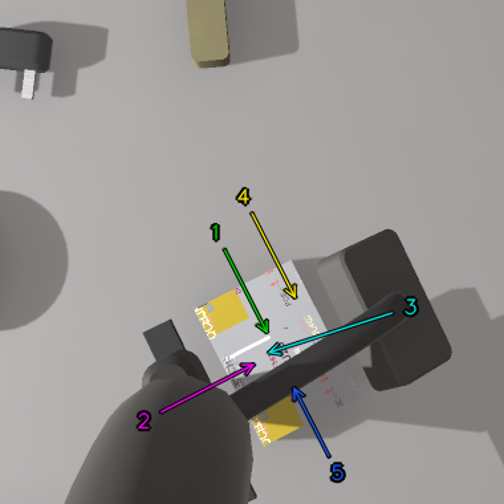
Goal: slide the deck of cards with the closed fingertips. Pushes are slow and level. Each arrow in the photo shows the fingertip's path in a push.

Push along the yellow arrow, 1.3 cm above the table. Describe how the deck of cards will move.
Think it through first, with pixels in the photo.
The push goes from (251, 213) to (294, 297).
In the photo, it goes mostly down.
The center of mass is at (277, 351).
The push's line passes right of the center of mass.
Pushing down, right of the center of mass, turns it clockwise.
Answer: It slides, and turns clockwise by about 15° (seen from above).
